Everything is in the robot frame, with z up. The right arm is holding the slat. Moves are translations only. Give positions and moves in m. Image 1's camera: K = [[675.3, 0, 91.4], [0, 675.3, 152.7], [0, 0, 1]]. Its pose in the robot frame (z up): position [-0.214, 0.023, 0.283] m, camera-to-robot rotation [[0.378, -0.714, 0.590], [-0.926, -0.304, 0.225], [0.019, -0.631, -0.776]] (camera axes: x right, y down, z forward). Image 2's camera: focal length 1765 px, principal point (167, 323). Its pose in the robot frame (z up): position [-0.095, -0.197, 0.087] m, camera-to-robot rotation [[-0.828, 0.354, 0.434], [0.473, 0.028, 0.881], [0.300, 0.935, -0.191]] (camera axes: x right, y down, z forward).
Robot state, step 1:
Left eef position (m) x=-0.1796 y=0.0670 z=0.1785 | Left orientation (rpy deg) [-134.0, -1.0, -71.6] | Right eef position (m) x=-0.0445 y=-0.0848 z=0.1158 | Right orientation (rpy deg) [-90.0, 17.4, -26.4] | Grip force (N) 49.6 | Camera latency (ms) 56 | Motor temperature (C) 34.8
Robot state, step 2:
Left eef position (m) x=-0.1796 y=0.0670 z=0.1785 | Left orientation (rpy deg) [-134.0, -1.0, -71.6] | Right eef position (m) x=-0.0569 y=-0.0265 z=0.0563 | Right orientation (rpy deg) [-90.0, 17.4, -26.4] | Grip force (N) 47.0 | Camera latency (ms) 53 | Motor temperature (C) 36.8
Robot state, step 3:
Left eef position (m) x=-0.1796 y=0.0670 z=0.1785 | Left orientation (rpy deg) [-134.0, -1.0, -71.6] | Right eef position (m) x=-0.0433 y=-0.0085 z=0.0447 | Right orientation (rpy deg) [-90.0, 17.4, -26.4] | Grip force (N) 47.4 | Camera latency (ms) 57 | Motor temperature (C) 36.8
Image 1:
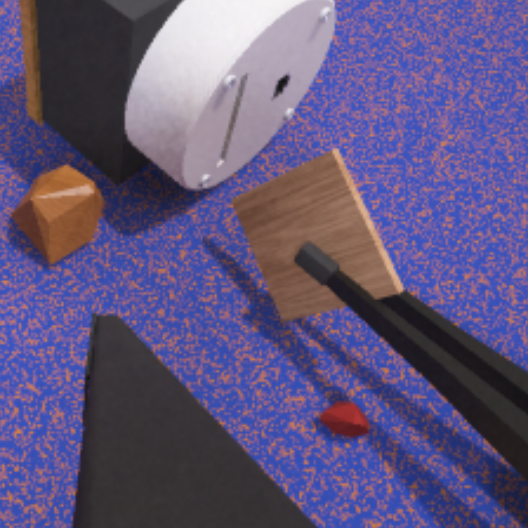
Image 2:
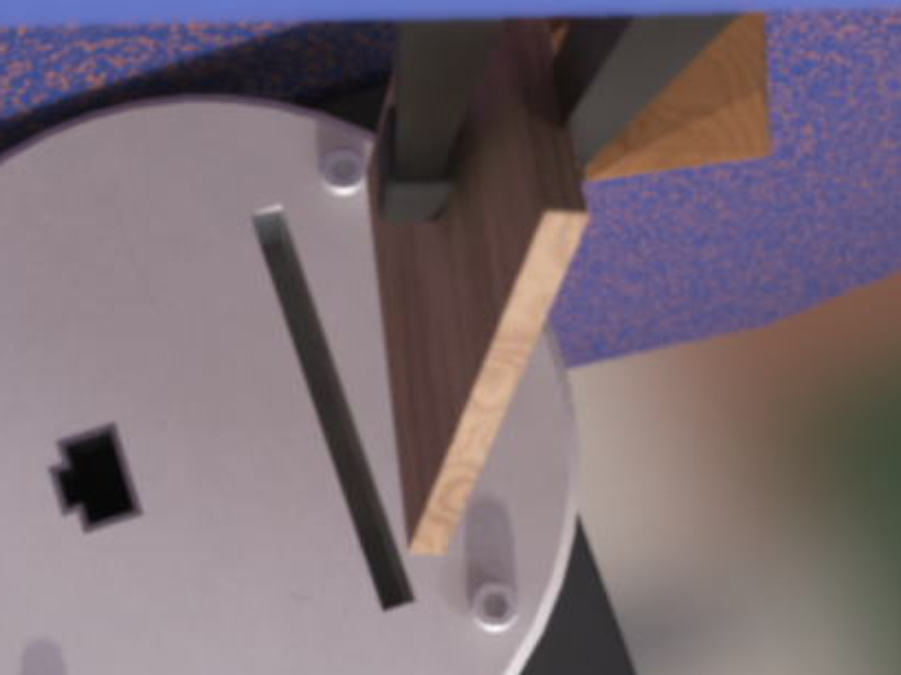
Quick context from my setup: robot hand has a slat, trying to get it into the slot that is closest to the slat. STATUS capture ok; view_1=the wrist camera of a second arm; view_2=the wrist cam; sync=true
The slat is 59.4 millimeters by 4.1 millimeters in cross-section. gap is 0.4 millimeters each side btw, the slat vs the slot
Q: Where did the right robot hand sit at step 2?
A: x=-0.0569 y=-0.0265 z=0.0563
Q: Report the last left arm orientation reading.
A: [-134.0, -1.0, -71.6]
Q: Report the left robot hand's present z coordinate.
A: 0.1785 m
